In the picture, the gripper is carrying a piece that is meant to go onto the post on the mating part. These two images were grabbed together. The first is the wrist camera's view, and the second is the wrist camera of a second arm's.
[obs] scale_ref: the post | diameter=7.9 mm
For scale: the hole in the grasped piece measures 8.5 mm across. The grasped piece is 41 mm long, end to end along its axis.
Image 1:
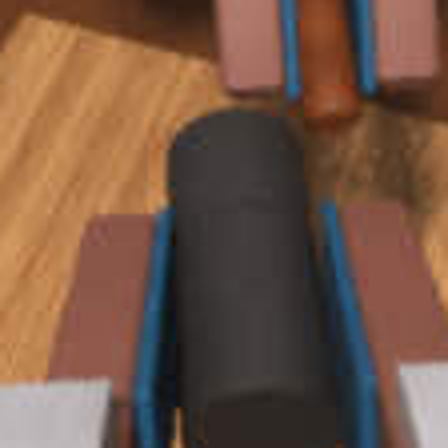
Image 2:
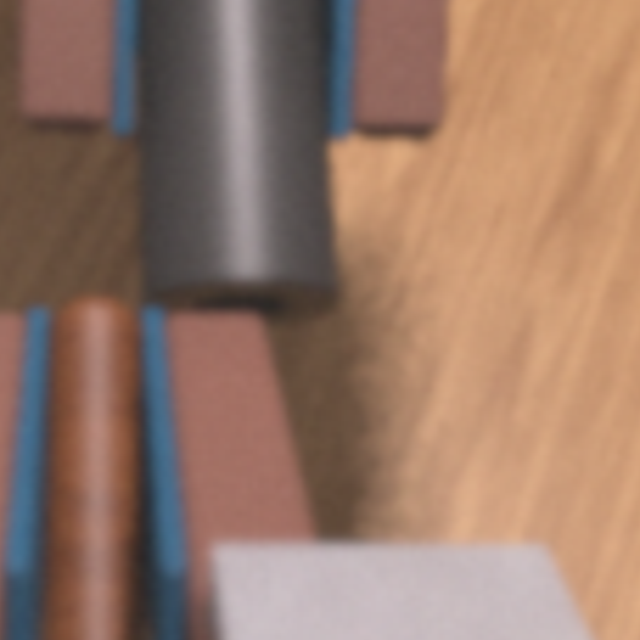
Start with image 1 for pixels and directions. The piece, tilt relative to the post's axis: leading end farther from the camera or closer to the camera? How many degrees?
Farther, 10.0°
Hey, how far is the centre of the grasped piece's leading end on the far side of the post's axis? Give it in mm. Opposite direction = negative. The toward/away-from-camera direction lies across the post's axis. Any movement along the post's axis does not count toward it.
2
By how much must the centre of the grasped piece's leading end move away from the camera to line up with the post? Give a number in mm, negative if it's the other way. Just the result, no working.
-2
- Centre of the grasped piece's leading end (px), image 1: (234, 157)
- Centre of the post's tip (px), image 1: (332, 124)
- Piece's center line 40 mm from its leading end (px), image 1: (262, 427)
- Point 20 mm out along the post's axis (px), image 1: (351, 262)
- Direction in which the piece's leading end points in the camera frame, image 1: [-0.08, -0.68, 0.73]
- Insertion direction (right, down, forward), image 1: [-0.06, -0.80, 0.60]
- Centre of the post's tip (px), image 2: (95, 309)
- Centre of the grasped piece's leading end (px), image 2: (240, 307)
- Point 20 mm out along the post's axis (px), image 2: (95, 105)
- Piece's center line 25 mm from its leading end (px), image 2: (228, 40)
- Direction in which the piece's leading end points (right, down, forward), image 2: [0.02, 0.95, -0.30]
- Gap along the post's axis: 2 mm
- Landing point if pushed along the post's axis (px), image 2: (241, 324)
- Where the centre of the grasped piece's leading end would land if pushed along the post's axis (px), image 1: (233, 146)
